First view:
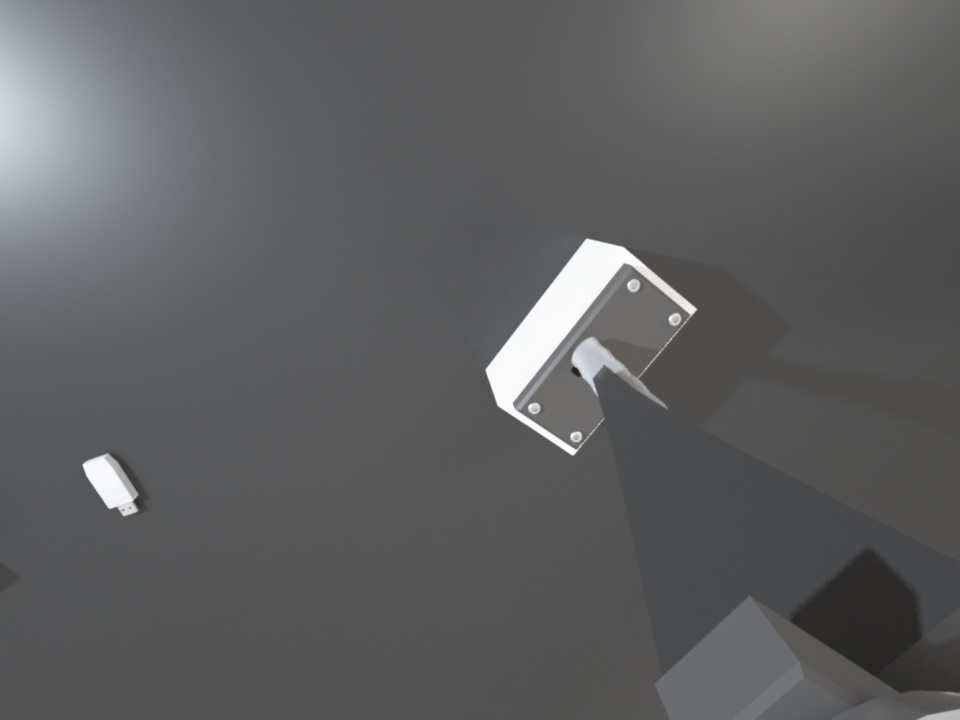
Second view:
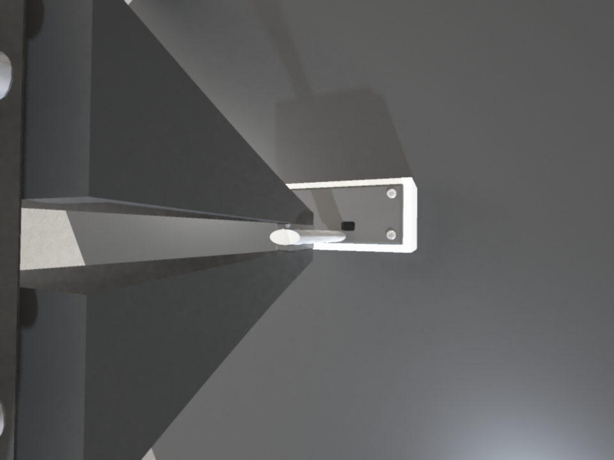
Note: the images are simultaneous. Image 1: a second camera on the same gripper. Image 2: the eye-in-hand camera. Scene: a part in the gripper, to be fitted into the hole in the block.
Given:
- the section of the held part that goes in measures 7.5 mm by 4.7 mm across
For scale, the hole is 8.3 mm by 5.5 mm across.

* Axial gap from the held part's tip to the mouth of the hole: 0.2 mm
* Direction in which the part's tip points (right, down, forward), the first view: [-0.08, -0.33, 0.94]
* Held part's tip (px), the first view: (580, 346)
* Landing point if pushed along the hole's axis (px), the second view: (337, 236)
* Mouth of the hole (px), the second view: (347, 226)

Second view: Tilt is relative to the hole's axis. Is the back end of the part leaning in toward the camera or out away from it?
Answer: toward

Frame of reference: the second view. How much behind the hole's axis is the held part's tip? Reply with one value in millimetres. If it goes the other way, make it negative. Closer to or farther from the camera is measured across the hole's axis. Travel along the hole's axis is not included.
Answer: 5.9

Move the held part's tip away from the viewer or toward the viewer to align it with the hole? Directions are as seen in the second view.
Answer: Toward
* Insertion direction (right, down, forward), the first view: [-0.10, -0.30, 0.95]
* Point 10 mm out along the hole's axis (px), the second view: (342, 225)
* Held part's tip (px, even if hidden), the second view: (337, 236)
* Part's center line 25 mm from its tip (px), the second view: (324, 236)
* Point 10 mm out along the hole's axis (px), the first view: (588, 374)

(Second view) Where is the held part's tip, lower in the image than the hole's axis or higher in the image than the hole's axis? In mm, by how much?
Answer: Lower, 6.1 mm
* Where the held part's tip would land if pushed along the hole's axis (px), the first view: (579, 346)

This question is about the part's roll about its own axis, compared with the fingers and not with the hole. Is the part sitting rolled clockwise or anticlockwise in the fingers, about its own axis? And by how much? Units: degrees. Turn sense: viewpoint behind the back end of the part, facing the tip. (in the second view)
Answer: 0°
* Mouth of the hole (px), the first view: (581, 366)
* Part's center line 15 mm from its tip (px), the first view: (591, 358)
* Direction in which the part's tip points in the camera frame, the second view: [0.35, 0.01, 0.94]
